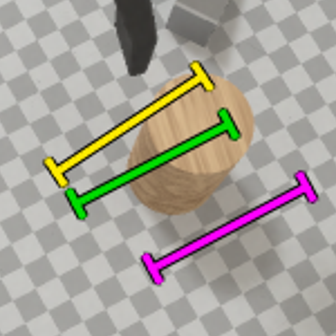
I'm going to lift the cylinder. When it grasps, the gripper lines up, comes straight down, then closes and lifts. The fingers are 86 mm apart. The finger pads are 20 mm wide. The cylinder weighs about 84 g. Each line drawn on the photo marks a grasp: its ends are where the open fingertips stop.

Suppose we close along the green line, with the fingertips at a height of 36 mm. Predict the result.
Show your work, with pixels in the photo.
Open fingertips: (76, 203) and (228, 124)
Way in: clear.
The fingers overlap it by 42 mm from their tips.
Width at the pads: 47 mm
Once gripped, the pads press on it head-on.
Weight: about 84 g
Center of mass: (185, 148), 1 mm horizontally from the middle of where it's gripped
The pads can hold that.
Answer: It's held firmly, and lifts cleanly.
